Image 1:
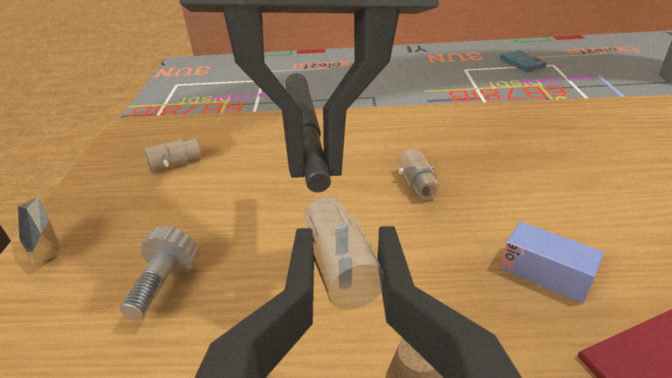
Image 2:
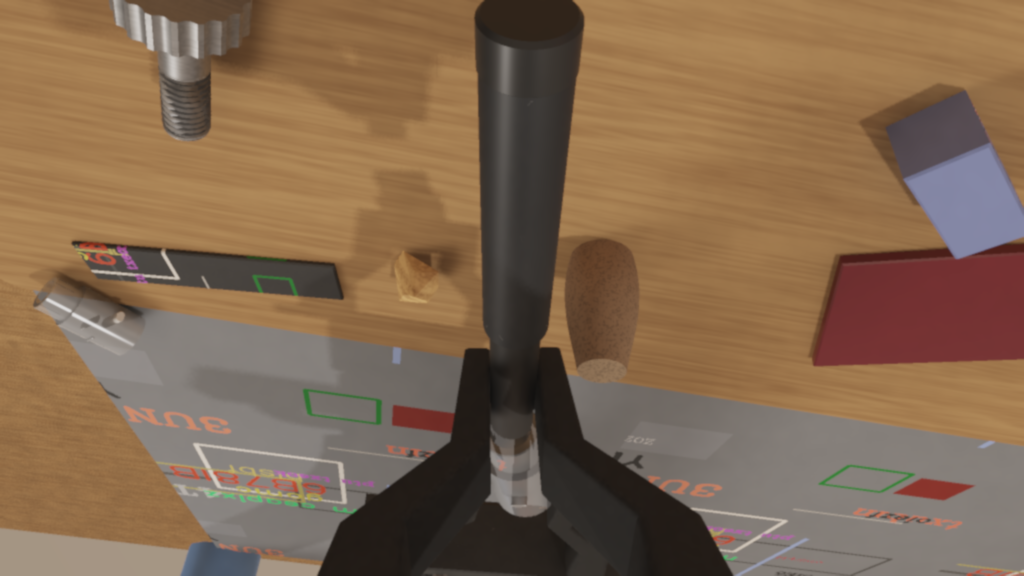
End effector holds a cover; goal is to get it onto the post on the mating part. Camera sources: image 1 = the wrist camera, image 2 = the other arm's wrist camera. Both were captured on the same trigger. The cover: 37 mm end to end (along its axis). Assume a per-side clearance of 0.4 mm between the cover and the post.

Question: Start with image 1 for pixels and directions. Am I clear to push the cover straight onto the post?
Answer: No. Tilt the cover's back end 8° to the left, pivoting on its leading end. Shift the cover 0.8 mm to the right and 4.0 mm nearer to the camera. Then push it straight on.
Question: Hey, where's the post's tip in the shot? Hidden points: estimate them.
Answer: (318, 183)
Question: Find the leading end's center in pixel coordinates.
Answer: (323, 212)
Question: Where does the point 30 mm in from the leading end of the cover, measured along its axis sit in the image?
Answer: (350, 271)
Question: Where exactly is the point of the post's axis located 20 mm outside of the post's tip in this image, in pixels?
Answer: (326, 216)
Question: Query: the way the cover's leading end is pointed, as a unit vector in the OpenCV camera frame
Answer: [-0.30, -0.55, 0.78]
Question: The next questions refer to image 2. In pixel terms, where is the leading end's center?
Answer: (510, 428)
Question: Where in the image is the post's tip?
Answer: (511, 420)
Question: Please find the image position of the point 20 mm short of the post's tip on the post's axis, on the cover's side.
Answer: (509, 457)
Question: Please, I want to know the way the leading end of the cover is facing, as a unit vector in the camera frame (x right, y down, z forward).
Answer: [-0.12, -0.59, -0.80]
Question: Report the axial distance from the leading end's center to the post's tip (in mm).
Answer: 12.4 mm
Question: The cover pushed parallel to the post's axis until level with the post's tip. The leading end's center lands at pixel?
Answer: (511, 404)
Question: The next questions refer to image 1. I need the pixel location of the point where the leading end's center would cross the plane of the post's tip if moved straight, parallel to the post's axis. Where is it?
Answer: (318, 192)
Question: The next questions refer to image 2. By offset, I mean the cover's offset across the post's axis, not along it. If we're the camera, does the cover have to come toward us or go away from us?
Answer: toward us
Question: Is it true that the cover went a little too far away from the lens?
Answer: Yes
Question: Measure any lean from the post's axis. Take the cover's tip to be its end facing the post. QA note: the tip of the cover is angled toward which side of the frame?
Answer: Left
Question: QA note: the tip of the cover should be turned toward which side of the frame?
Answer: Right
